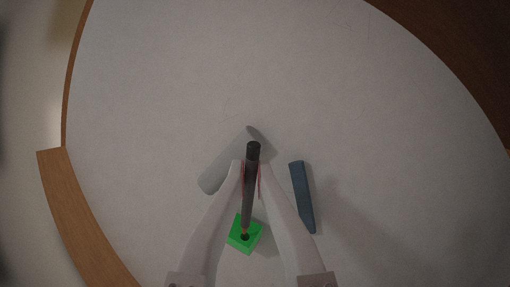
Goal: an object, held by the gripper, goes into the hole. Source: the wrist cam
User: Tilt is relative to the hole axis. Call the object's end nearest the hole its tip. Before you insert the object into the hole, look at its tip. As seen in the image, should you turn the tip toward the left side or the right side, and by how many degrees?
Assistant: The right side, 6 degrees

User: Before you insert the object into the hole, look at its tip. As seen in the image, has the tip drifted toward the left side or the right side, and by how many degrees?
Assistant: The left side, 6 degrees

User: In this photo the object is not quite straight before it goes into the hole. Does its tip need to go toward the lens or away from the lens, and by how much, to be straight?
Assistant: Away from the lens, 12°

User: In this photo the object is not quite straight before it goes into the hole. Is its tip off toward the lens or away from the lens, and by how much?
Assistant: Toward the lens, 12°

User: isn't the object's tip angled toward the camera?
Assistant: yes
